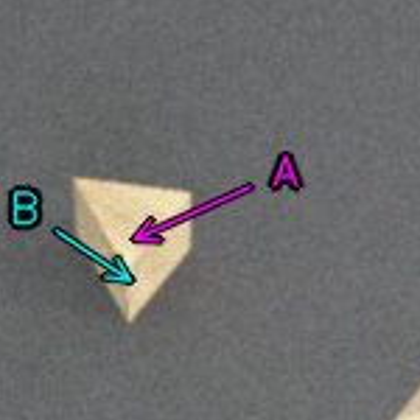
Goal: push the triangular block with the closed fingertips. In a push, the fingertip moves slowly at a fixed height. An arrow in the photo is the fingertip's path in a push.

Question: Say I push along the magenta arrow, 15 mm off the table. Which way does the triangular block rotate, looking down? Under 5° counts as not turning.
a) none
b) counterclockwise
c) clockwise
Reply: c
